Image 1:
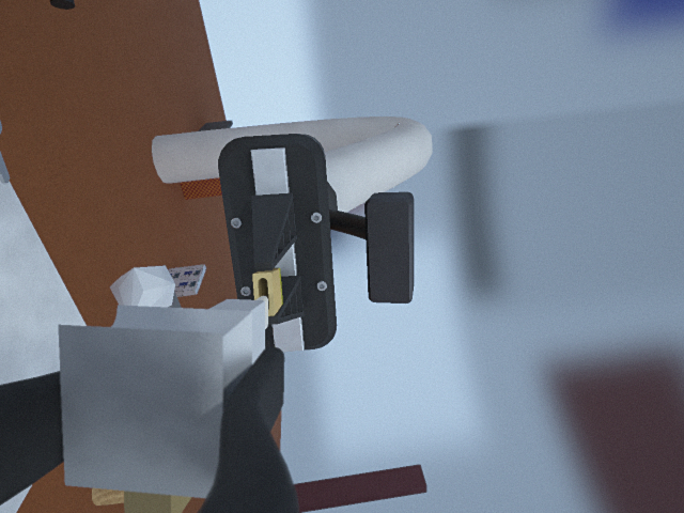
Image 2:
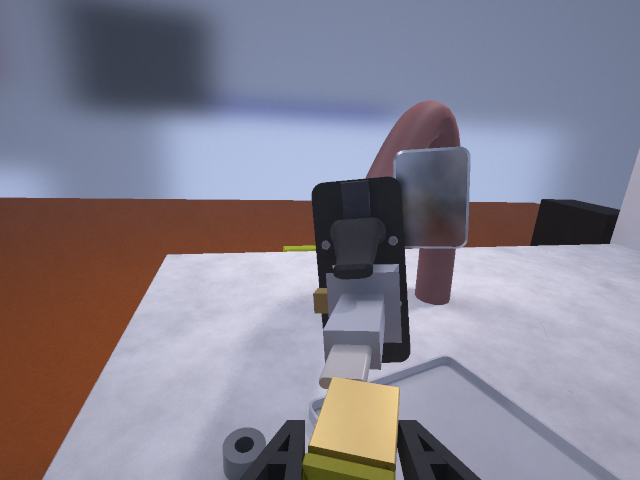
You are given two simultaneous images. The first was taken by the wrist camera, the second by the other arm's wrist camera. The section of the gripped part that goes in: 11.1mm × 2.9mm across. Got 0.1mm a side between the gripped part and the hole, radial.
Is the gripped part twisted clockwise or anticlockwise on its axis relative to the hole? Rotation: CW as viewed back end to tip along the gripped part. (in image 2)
Clockwise

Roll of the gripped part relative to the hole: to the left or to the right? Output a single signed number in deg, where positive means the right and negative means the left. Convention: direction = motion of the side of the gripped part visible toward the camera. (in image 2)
-5

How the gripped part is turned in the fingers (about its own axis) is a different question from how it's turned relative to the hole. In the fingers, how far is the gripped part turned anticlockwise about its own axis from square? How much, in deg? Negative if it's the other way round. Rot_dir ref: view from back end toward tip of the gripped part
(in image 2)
1

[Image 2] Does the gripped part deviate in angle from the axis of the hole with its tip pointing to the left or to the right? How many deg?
Right, 1°

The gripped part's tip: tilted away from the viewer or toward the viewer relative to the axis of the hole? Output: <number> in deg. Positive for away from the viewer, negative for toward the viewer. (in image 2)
-7

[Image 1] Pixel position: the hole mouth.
x=263, y=294

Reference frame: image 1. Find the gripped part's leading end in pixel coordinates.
x=264, y=312

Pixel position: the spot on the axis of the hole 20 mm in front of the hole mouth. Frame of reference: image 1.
x=251, y=305

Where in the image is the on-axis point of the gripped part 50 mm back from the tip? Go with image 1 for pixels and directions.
x=193, y=369

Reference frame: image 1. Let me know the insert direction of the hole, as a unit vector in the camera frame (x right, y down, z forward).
[-0.03, -0.05, 1.00]

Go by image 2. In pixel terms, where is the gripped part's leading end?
x=341, y=384

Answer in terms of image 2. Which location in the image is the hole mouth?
x=364, y=394

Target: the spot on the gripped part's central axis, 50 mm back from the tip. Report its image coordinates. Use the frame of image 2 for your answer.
x=362, y=311

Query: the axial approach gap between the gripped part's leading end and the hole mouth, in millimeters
2.1 mm

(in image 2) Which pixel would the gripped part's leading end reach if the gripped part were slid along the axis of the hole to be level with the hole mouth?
x=340, y=390

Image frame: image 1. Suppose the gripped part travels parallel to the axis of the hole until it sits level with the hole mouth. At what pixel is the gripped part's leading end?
x=265, y=310

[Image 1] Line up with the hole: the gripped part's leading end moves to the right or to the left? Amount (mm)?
Left, 0.4 mm

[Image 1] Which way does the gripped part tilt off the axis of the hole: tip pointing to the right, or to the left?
Right

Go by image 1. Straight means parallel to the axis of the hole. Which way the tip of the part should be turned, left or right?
It should be turned to the left.
